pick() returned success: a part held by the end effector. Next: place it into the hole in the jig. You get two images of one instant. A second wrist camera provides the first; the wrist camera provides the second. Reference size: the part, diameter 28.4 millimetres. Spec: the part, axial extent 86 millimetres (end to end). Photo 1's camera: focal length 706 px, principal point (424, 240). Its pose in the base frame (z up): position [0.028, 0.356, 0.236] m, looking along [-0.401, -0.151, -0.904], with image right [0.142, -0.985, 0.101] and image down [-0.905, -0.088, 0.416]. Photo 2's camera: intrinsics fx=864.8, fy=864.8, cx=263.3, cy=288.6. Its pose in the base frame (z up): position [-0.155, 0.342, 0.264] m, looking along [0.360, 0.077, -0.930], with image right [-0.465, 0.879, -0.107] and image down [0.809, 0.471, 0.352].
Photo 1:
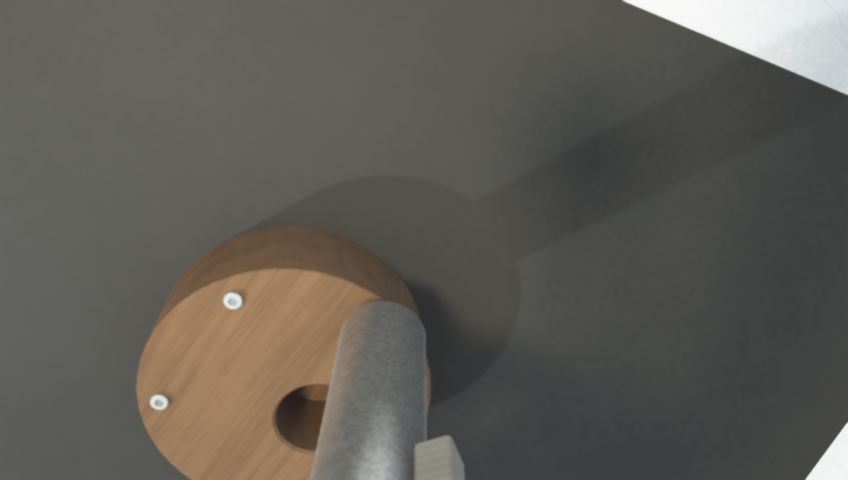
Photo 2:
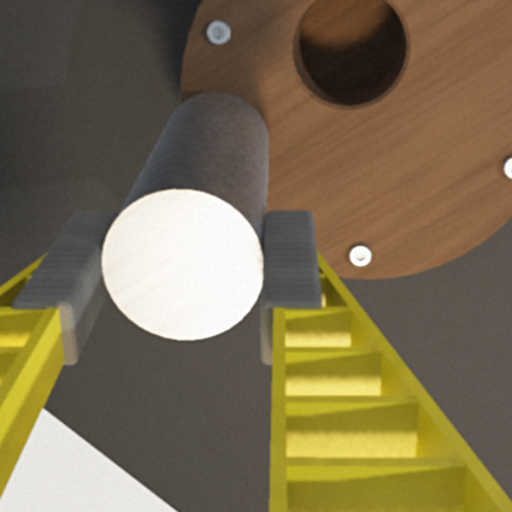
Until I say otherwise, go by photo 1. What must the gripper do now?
Swing the part's tail end 6° to the right, pivoting on its leading end. Move the part 22.7 mm to the left and 35.8 mm further from the camera. Then guide it straight in.
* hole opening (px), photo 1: (317, 420)
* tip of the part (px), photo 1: (383, 338)
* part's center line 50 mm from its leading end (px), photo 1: (373, 438)
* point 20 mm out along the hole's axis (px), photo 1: (315, 459)
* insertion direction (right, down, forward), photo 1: [-0.10, -0.42, 0.90]
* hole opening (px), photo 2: (349, 48)
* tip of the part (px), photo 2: (216, 145)
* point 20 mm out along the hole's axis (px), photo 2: (347, 56)
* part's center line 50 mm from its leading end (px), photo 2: (200, 203)
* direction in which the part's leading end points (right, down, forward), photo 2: [0.02, -0.40, 0.92]
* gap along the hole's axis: 4.1 mm
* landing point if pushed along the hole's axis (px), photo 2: (218, 142)
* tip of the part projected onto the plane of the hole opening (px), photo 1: (382, 332)
